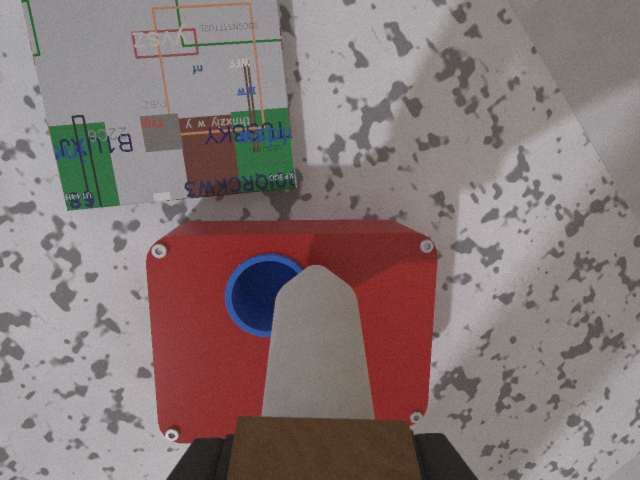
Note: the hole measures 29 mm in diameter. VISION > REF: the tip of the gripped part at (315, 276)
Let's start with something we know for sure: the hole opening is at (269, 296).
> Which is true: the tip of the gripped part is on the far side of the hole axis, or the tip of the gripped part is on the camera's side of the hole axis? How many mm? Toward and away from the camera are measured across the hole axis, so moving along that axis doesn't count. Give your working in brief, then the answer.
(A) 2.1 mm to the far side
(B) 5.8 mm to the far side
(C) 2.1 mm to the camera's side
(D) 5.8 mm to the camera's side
Tip at (315, 276), hole at (269, 296)
Gap along the axis ≈ 4.2 mm
Pushed straight in, it lands at (314, 273)
Its miss has a component of 14.1 px towards the camera
Scale that way ≈ 2.44 px/mm
Offset = 14.1 / 2.44 = 5.8 mm
Final answer: D
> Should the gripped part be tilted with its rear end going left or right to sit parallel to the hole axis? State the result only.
right
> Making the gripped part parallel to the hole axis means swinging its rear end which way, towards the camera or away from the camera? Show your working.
Tip at (315, 276)
50 mm back along its center line: (317, 385)
If it were straight, that would be at (337, 330)
The difference has a component of 56.7 px away from the camera
At about 3.41 px/mm, that's 56.7 / 3.41 = 16.6 mm
Its rear end leans asin(16.6 / 50) = 19° that way, so its tip points towards the camera
Final answer: towards
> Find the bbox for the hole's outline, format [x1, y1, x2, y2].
[231, 261, 305, 331]
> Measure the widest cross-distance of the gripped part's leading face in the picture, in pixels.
29 px
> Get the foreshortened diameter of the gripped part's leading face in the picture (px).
23 px
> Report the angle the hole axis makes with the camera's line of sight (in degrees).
19°
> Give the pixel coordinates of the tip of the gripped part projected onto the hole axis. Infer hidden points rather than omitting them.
(269, 300)
